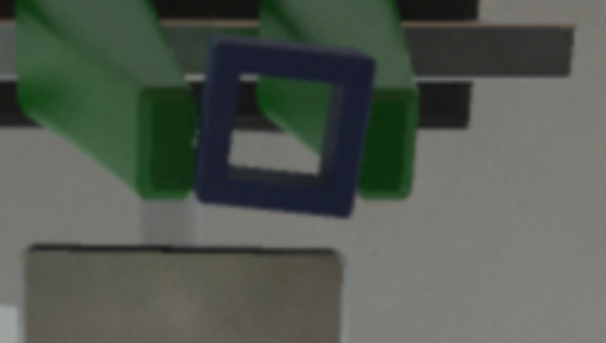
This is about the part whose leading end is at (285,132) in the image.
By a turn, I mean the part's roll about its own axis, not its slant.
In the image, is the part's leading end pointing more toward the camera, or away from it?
Toward

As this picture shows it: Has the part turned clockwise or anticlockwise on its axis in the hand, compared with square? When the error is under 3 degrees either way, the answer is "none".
Clockwise

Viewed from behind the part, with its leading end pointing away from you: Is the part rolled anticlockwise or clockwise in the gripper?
Anticlockwise
